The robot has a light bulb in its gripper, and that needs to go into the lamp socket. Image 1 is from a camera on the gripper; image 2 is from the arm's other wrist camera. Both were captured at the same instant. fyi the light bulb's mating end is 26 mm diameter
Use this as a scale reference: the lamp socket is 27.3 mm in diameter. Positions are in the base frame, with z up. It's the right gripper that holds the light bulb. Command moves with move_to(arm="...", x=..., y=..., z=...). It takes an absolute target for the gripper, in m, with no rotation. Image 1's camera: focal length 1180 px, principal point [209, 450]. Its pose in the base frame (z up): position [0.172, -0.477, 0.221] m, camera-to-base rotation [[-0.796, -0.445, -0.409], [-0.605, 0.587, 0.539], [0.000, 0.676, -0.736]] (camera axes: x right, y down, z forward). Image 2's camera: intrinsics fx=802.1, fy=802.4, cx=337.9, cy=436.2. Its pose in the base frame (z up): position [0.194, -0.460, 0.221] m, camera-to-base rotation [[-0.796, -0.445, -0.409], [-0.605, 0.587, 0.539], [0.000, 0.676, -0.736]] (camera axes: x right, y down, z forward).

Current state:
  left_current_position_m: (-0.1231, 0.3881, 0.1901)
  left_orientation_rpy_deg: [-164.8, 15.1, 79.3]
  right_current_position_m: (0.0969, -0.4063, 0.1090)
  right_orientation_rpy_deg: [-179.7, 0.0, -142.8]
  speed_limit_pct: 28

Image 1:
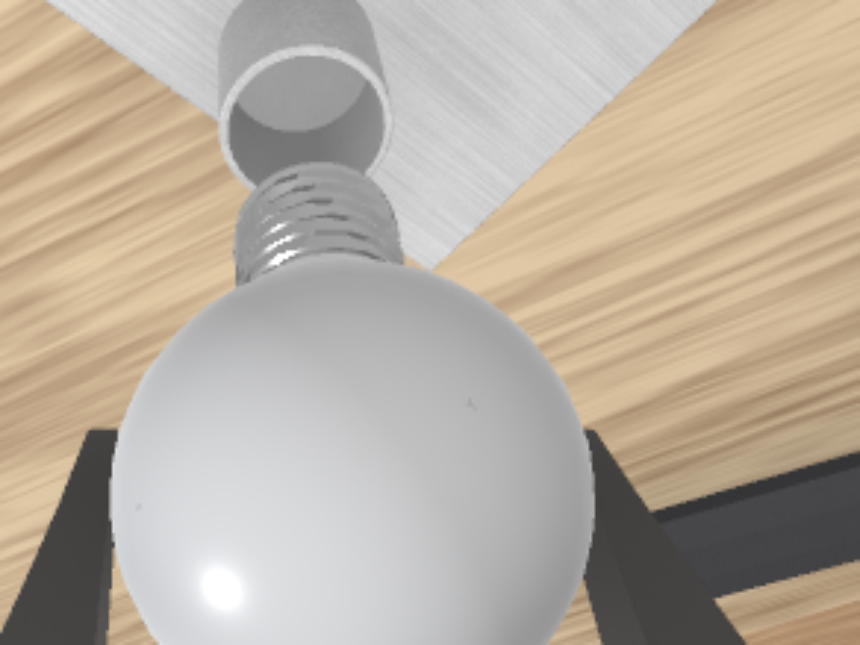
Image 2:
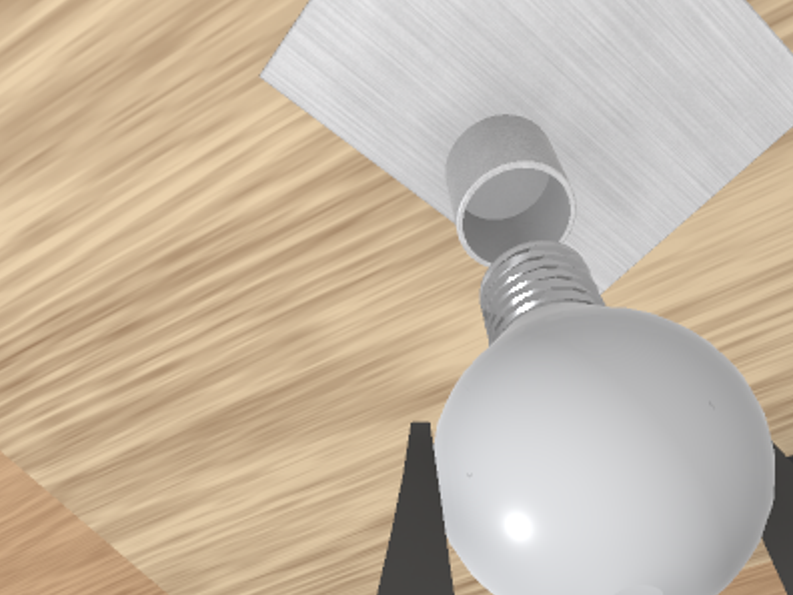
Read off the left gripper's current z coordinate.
0.1901 m
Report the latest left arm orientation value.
[-164.8, 15.1, 79.3]
